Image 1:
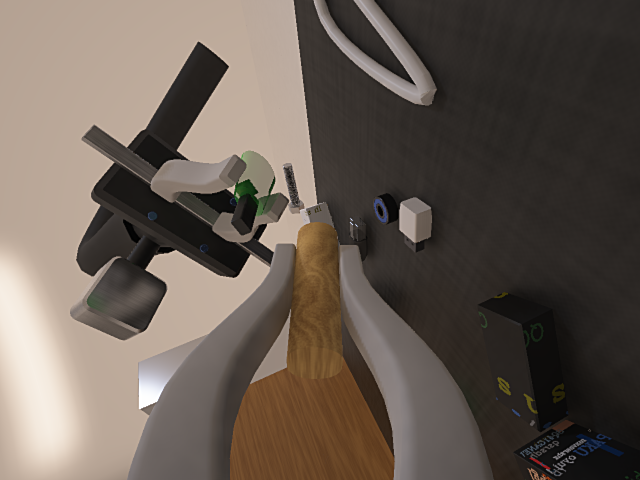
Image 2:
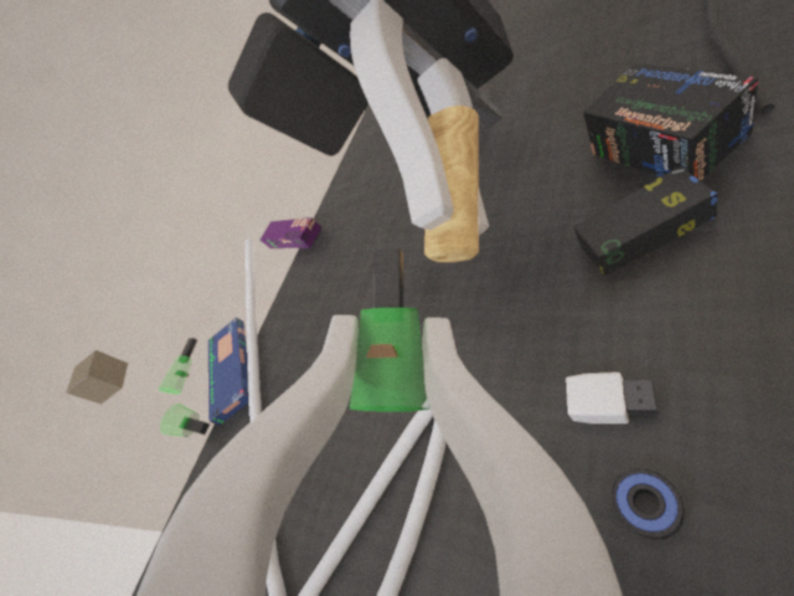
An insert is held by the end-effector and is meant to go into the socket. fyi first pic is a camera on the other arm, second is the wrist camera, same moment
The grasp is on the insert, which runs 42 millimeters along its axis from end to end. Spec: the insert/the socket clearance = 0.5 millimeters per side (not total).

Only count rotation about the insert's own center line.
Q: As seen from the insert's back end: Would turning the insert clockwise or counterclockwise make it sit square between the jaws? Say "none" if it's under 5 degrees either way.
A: clockwise

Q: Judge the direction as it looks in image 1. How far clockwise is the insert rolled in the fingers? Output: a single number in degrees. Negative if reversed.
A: 16

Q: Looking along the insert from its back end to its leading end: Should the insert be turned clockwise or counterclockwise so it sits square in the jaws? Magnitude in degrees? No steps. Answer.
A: clockwise, 16 degrees

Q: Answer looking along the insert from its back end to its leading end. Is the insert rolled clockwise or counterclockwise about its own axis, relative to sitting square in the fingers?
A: counterclockwise
